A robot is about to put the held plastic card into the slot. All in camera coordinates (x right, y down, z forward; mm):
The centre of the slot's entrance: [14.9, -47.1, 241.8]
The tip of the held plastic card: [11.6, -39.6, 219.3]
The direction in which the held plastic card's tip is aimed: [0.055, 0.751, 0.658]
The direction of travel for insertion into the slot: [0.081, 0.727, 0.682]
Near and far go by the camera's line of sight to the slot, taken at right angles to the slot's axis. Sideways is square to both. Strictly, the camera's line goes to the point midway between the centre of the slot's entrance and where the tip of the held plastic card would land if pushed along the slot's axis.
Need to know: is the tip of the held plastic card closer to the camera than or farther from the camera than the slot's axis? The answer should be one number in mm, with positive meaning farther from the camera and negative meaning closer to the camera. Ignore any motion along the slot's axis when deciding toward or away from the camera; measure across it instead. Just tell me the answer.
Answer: -21.5
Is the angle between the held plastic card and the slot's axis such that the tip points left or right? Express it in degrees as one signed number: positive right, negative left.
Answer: -1
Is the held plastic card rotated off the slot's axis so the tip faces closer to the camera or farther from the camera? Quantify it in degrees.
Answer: closer, 2°
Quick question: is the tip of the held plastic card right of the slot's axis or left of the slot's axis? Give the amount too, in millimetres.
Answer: left, 2.2 mm
